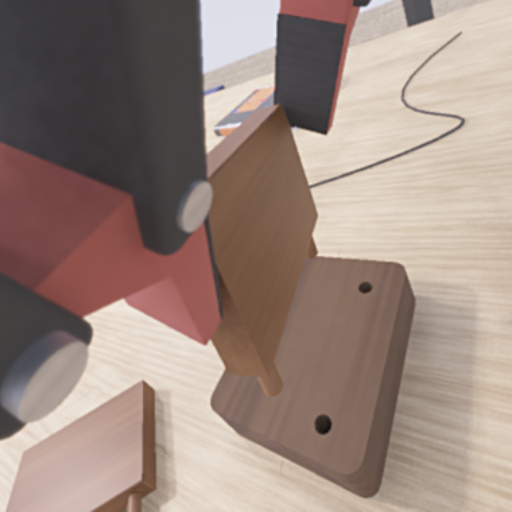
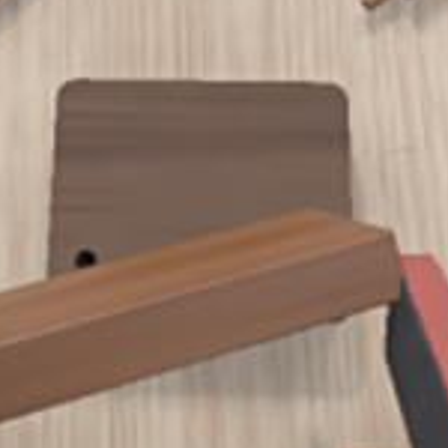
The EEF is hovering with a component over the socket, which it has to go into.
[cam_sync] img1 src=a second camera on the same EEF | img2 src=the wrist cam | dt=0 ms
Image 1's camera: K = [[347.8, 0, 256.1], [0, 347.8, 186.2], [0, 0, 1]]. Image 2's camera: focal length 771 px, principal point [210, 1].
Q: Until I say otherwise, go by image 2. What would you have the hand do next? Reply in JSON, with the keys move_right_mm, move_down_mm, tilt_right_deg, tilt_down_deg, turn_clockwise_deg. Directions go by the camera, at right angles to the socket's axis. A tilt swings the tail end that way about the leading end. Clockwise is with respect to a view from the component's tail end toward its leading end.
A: {"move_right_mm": 6.6, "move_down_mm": 3.0, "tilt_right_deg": -11, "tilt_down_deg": -1, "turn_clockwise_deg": 14}
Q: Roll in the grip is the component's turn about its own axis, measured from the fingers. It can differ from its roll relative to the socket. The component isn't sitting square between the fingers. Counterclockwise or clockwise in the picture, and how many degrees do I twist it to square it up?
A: Clockwise, 13°
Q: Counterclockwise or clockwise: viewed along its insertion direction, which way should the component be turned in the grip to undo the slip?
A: It should be turned clockwise in the grip.
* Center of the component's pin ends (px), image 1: [297, 308]
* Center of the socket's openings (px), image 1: [347, 346]
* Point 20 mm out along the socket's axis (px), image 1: [325, 308]
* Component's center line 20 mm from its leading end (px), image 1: [273, 247]
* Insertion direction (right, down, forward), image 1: [0.43, 0.77, 0.48]
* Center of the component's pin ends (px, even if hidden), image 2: [150, 266]
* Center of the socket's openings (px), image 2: [190, 262]
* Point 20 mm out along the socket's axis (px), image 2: [187, 276]
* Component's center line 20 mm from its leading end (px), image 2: [164, 285]
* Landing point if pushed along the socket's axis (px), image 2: [160, 248]
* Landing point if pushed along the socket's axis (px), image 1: [331, 364]
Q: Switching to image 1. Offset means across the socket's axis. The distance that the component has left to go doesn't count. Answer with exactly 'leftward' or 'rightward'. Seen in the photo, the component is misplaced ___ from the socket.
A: leftward
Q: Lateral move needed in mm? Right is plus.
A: 6.8 mm
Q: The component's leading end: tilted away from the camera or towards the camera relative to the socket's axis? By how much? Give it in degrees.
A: 7° towards
